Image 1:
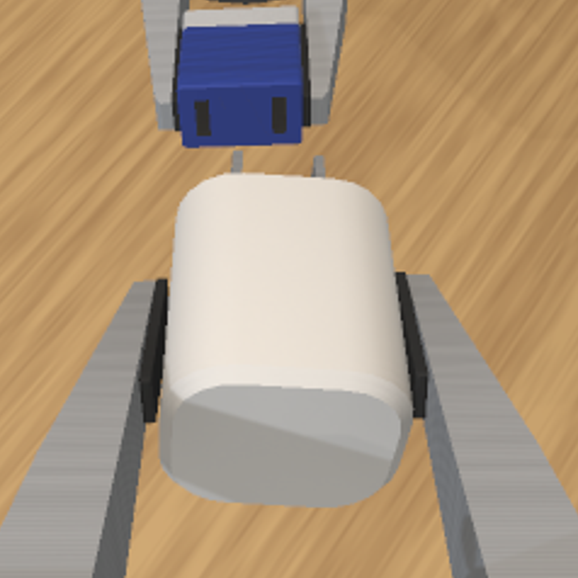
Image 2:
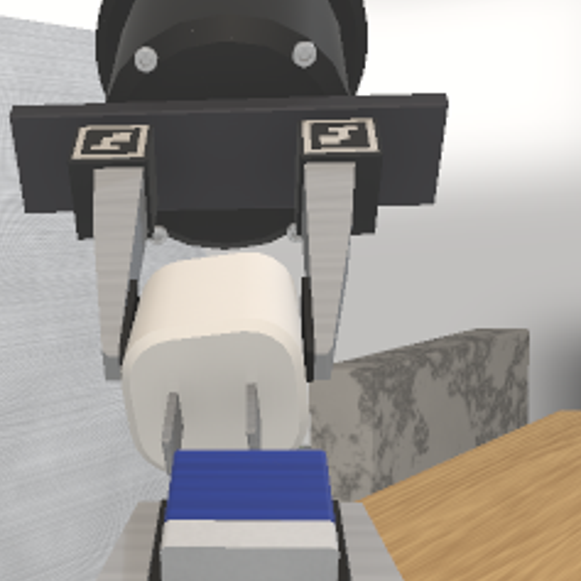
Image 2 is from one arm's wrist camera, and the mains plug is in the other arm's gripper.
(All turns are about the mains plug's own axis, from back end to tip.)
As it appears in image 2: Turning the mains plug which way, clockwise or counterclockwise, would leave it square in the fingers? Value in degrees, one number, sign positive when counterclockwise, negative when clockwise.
-7.0
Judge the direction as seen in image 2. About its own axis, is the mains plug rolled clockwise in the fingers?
No
